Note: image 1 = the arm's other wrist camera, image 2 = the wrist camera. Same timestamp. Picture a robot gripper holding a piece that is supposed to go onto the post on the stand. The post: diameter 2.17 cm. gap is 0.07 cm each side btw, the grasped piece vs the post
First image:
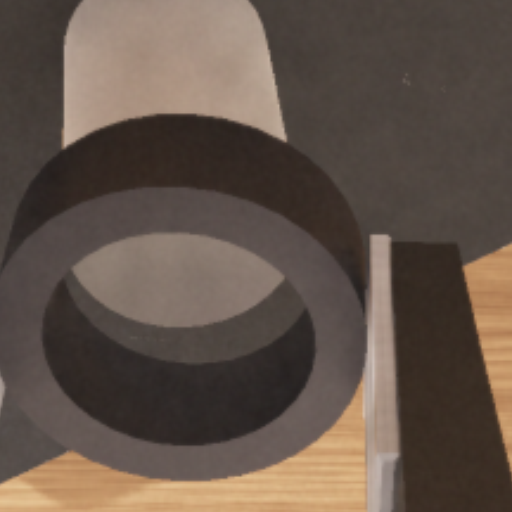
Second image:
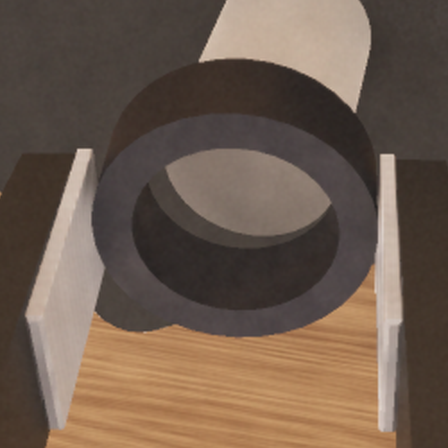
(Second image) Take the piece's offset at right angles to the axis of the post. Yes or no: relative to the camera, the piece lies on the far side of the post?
No
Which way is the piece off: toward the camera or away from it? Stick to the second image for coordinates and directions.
Toward the camera, 1.0 mm.
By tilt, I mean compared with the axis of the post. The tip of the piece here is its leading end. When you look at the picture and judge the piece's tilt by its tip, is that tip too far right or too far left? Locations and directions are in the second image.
The tip is too far left.
